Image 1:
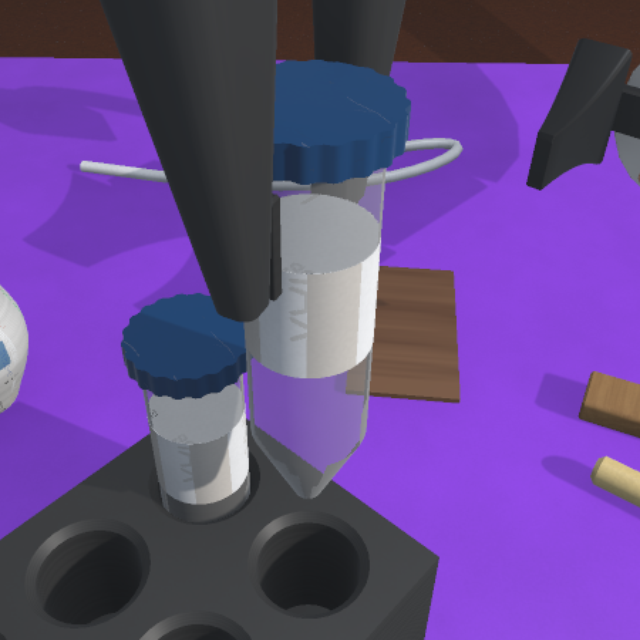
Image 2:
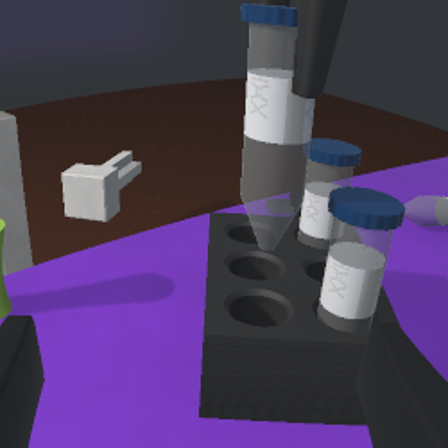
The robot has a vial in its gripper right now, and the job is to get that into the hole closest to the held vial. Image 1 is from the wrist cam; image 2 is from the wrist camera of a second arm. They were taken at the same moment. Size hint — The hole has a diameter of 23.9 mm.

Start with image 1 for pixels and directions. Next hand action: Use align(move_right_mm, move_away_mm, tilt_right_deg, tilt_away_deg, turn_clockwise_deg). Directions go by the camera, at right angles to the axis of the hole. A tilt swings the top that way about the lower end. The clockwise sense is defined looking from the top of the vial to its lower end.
align(0.3, -0.4, 0, 0, 0)
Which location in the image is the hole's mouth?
[308, 561]
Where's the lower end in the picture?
[308, 487]
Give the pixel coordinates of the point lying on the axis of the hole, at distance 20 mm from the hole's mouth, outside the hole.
[309, 507]
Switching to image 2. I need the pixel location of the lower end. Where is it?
[266, 247]
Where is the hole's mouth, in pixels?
[259, 306]
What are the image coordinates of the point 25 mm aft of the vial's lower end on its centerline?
[273, 184]
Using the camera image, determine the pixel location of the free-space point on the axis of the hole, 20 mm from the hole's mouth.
[264, 261]
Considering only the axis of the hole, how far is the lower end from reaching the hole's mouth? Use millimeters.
26.1 mm
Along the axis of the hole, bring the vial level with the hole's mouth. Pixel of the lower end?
[260, 306]
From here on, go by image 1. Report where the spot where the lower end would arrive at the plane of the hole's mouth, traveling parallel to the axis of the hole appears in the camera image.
[307, 559]
